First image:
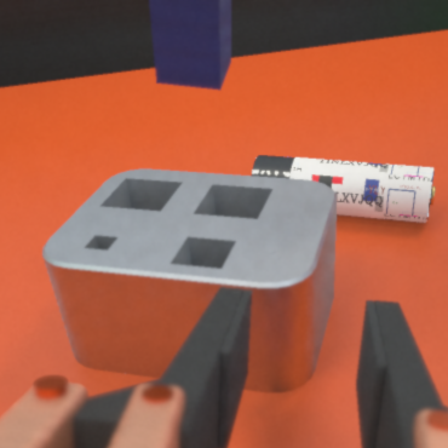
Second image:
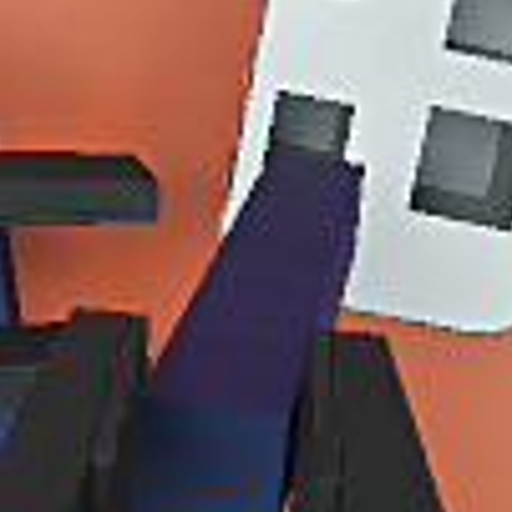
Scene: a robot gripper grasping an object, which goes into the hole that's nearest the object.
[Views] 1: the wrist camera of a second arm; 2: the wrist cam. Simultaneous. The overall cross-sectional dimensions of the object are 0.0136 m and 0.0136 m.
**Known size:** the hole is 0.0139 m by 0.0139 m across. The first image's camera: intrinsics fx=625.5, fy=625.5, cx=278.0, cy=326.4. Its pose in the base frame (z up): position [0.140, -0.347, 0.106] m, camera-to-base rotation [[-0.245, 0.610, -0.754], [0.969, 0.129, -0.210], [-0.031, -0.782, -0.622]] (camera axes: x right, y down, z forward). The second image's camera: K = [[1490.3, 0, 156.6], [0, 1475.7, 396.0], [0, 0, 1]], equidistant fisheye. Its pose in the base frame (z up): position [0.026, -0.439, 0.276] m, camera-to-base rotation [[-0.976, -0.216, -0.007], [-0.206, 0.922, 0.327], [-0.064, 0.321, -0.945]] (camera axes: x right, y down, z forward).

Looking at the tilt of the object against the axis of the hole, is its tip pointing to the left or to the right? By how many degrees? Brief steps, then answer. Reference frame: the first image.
Tip at [195, 72]
10 mm back along its center line: [193, 24]
If it were straight, that would be at [189, 22]
The difference has a component of 3.2 px to the right
At about 4.88 px/mm, that's 3.2 / 4.88 = 0.7 mm
Its rear end leans asin(0.7 / 10) = 4° that way, so its tip points to the left
Final answer: 4° left
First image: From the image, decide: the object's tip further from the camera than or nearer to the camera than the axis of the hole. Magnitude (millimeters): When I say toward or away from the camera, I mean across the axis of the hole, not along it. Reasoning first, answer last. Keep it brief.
Tip at [195, 72], hole at [203, 252]
Gap along the axis ≈ 46.0 mm
Pushed straight in, it lands at [214, 253]
Its miss has a component of 2.7 px nearer to the camera
Scale that way ≈ 1.99 px/mm
Offset = 2.7 / 1.99 = 1.4 mm
Final answer: 1.4 mm nearer
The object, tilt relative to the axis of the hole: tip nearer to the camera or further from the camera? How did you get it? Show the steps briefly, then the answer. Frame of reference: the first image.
Tip at [195, 72]
10 mm back along its center line: [193, 24]
If it were straight, that would be at [189, 22]
The difference has a component of 1.8 px nearer to the camera
At about 1.16 px/mm, that's 1.8 / 1.16 = 1.6 mm
Its rear end leans asin(1.6 / 10) = 9° that way, so its tip points further from the camera
Final answer: Further
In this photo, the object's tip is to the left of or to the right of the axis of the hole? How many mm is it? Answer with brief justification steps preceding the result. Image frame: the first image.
Tip at [195, 72], hole at [203, 252]
Gap along the axis ≈ 46.0 mm
Pushed straight in, it lands at [214, 253]
Its miss has a component of 10.7 px to the right
Scale that way ≈ 3.82 px/mm
Offset = 10.7 / 3.82 = 2.8 mm
Final answer: 2.8 mm right
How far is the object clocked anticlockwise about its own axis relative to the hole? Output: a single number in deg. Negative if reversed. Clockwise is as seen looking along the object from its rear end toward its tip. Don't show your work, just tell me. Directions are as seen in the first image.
+6
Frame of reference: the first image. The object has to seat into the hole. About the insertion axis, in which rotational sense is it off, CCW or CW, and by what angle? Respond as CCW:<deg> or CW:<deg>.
CCW:6
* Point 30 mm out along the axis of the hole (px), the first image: [190, 142]
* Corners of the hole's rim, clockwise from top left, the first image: [187, 236], [236, 241], [221, 268], [170, 263]
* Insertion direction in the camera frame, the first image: [0.03, 0.78, 0.62]
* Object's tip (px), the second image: [313, 202]
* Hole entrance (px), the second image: [308, 135]
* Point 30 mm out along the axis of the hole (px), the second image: [315, 164]
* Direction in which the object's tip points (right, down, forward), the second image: [0.21, -0.40, 0.89]
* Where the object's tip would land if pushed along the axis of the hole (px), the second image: [303, 152]
